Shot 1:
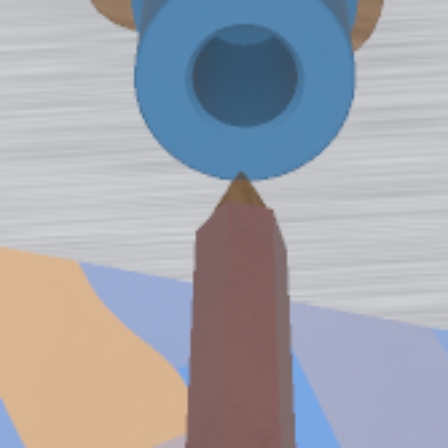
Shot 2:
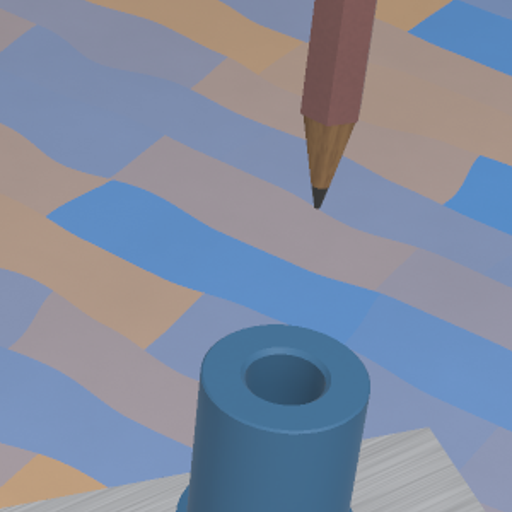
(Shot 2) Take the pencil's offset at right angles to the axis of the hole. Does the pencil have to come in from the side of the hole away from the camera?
No
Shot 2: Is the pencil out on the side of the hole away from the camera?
No
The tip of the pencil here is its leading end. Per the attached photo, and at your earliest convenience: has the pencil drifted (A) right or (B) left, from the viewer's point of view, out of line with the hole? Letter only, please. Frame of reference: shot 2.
A
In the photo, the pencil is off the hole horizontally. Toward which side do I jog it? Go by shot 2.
The left side
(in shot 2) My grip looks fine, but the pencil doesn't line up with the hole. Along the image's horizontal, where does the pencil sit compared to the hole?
To the right of it.
